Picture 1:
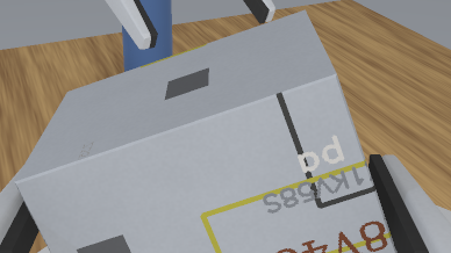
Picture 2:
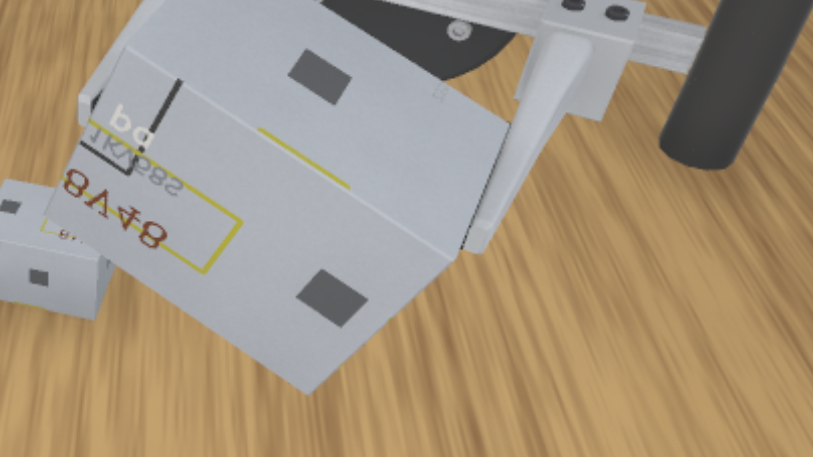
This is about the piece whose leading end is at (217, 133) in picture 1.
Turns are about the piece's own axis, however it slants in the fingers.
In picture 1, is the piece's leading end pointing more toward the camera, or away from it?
Away
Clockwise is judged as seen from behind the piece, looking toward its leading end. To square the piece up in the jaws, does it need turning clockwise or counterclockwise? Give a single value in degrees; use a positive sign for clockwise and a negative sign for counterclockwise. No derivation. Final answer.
20.6
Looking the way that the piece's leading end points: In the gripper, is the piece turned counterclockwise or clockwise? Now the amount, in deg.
Counterclockwise, 20.6°
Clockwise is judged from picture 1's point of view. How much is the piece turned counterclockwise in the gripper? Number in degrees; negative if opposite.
20.6
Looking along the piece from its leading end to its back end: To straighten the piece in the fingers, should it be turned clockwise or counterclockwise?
Counterclockwise
